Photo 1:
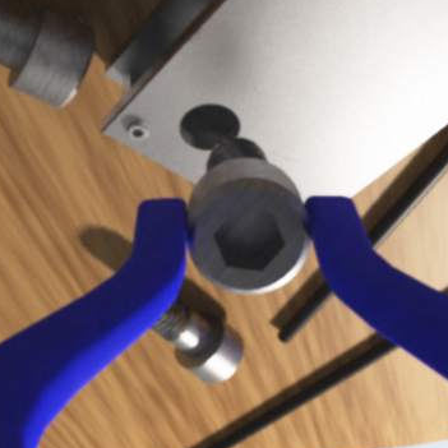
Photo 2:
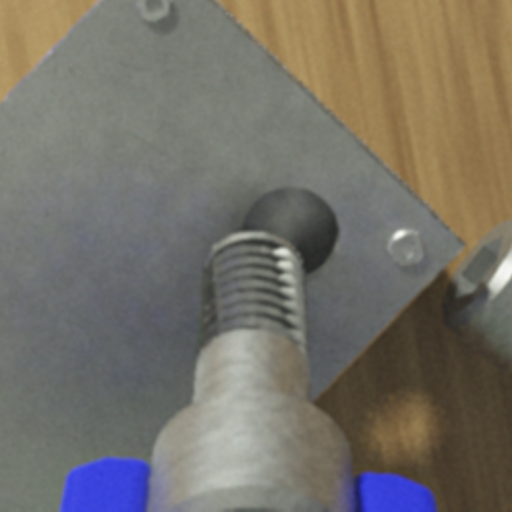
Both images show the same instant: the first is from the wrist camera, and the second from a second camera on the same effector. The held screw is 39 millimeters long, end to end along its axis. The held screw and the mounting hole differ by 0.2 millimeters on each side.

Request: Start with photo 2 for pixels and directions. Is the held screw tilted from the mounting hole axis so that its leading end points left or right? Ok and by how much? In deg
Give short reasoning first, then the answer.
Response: Leading end at (253, 270)
30 mm back along its center line: (251, 484)
If it were straight, that would be at (257, 347)
The difference has a component of 5.0 px left
At about 11.08 px/mm, that's 5.0 / 11.08 = 0.5 mm
Its rear end leans asin(0.5 / 30) = 1° that way, so its leading end points right
So: Right, 1°

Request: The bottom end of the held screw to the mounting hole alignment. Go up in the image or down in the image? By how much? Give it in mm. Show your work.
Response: Leading end at (253, 270), mounting hole at (290, 236)
Gap along the axis ≈ 13.3 mm
Pushed straight in, it lands at (252, 246)
Its miss has a component of 9.8 px down in the image
Scale that way ≈ 7.93 px/mm
Offset = 9.8 / 7.93 = 1.2 mm
So: Up, 1.2 mm

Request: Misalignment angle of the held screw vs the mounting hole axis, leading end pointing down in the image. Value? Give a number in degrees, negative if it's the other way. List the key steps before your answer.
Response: Leading end at (253, 270)
30 mm back along its center line: (251, 484)
If it were straight, that would be at (257, 347)
The difference has a component of 150.4 px down in the image
At about 11.04 px/mm, that's 150.4 / 11.04 = 13.6 mm
Its rear end leans asin(13.6 / 30) = 27° that way, so its leading end points up in the image
So: -27
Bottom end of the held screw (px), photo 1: (237, 166)
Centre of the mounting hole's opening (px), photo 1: (209, 127)
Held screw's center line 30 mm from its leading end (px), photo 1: (245, 219)
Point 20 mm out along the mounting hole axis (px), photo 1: (214, 197)
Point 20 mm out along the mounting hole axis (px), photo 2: (298, 272)
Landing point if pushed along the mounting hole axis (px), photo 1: (232, 121)

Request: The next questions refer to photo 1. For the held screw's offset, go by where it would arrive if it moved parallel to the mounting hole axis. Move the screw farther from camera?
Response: Yes

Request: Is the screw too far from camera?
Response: No
